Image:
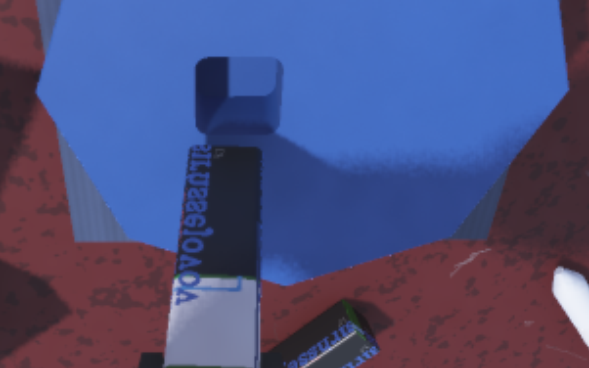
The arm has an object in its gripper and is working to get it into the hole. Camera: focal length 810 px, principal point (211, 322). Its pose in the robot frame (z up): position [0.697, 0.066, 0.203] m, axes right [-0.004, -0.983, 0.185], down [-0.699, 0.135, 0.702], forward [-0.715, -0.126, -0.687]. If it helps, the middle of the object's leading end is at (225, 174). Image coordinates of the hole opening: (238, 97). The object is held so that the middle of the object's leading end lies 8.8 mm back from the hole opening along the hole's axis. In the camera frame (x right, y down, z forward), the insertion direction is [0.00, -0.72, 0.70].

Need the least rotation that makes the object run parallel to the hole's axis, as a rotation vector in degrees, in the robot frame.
[3, 3, -1]
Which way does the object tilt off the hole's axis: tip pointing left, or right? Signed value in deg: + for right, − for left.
3
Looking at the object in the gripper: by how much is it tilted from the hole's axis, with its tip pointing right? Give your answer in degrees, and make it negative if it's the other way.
3
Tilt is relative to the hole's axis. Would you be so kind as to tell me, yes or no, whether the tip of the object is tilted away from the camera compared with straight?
No
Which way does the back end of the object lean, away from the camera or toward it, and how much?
Away from the camera, 3 degrees.
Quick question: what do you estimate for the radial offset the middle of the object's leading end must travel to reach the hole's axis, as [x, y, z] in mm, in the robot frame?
[16.2, -3.1, 0.6]
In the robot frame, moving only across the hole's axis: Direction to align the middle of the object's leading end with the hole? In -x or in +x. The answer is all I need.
+x
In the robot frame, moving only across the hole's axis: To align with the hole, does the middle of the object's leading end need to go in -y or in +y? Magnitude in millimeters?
-y, 3.1 mm
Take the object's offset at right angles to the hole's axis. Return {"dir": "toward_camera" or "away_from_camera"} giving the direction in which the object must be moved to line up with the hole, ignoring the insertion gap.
{"dir": "toward_camera"}
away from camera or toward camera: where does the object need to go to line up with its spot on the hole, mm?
toward camera, 16.1 mm
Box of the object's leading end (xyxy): [190, 145, 261, 202]
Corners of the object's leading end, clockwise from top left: (190, 145), (261, 147), (258, 202), (191, 200)
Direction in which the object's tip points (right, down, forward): [0.05, -0.75, 0.66]
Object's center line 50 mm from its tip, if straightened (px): (229, 318)
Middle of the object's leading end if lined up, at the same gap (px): (239, 117)
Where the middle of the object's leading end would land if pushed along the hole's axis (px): (224, 154)
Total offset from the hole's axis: 16.5 mm
